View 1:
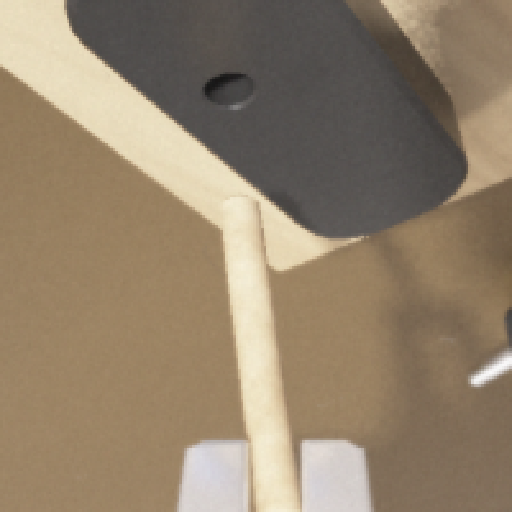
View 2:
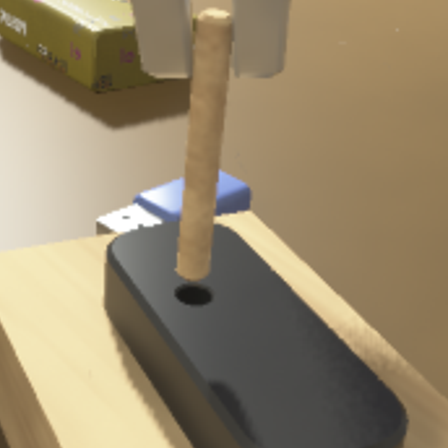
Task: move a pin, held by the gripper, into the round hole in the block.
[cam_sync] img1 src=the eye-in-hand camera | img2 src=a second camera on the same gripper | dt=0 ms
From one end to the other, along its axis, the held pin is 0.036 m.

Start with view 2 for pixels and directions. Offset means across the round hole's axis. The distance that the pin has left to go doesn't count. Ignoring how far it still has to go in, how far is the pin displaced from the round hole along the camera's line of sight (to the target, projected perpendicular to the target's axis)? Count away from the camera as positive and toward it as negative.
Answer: -8.1 mm
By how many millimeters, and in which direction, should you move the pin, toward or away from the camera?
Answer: 8.1 mm away from the camera
